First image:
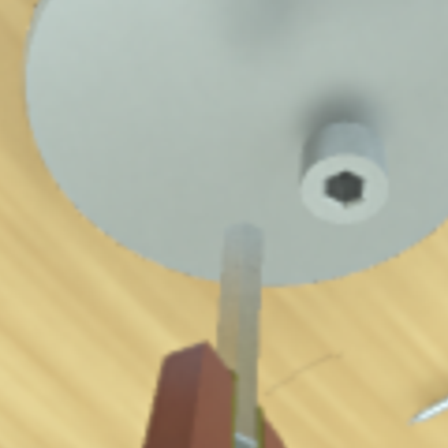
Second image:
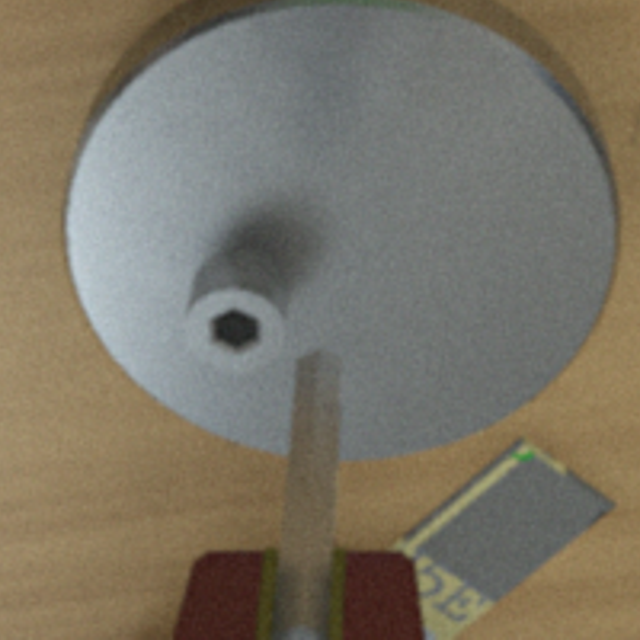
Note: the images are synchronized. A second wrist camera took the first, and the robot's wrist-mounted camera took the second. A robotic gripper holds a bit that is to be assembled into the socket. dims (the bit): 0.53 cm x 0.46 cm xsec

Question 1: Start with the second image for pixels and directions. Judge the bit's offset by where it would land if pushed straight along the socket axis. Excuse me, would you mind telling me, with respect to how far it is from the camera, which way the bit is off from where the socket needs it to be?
Too near the camera
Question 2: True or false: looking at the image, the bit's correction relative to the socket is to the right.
False
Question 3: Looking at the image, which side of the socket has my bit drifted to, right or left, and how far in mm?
Right, 9.3 mm
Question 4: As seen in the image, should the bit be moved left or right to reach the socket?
Left
